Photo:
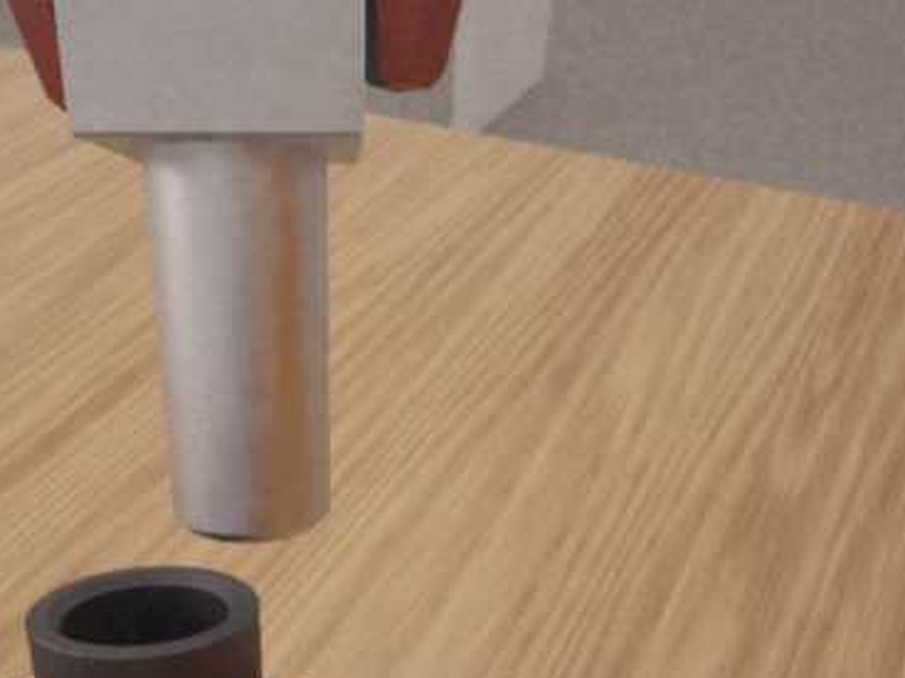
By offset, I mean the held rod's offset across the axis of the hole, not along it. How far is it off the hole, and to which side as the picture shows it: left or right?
17.2 mm to the right
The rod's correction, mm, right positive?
-17.2 mm
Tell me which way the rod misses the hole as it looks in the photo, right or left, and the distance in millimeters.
Right, 17.2 millimeters
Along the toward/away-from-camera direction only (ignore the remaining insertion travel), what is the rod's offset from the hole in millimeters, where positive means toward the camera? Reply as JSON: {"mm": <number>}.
{"mm": -3.1}
